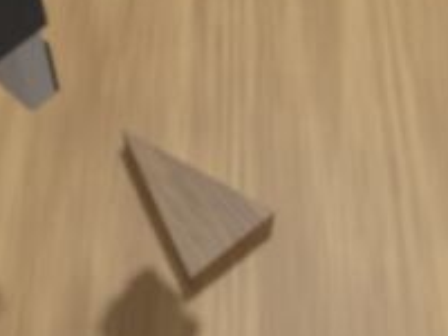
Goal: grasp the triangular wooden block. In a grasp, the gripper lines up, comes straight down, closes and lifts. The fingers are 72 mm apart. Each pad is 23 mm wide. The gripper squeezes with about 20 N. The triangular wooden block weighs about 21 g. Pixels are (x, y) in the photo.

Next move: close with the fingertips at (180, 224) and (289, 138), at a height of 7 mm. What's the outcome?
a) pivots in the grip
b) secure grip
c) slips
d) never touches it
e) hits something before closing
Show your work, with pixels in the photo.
Way in: a finger hits the triangular wooden block at (175, 246).
Answer: e
